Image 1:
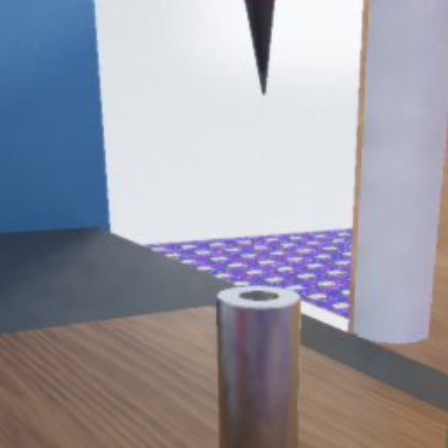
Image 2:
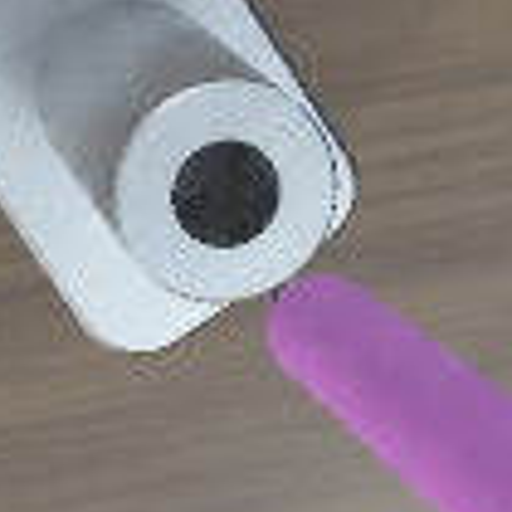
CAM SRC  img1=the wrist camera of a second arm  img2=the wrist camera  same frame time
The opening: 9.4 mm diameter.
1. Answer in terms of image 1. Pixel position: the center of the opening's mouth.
[258, 295]
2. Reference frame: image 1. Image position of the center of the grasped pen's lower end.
[263, 94]
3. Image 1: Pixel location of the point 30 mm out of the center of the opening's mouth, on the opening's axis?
[258, 158]
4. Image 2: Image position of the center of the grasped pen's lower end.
[275, 290]
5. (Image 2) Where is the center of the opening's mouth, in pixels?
[226, 194]
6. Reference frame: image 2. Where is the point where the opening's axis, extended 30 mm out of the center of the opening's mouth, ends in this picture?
[288, 260]
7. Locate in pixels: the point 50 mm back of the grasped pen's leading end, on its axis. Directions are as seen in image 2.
[425, 412]
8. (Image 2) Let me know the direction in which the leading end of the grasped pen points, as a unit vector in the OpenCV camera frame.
[0.02, -0.27, 0.96]
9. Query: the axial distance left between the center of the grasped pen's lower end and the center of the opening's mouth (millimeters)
42.6 mm
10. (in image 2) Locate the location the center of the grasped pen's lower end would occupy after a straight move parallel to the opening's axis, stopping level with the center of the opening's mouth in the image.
[188, 192]
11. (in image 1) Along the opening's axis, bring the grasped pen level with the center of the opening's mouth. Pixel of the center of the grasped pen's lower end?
[263, 299]
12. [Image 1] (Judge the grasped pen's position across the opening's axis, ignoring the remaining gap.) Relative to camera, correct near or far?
Far
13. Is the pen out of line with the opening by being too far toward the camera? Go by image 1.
Yes
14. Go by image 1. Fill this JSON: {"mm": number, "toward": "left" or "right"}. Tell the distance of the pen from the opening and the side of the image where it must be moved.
{"mm": 1.0, "toward": "left"}
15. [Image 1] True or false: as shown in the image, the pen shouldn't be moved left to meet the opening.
False
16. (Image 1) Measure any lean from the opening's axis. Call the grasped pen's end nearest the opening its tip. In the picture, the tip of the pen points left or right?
right
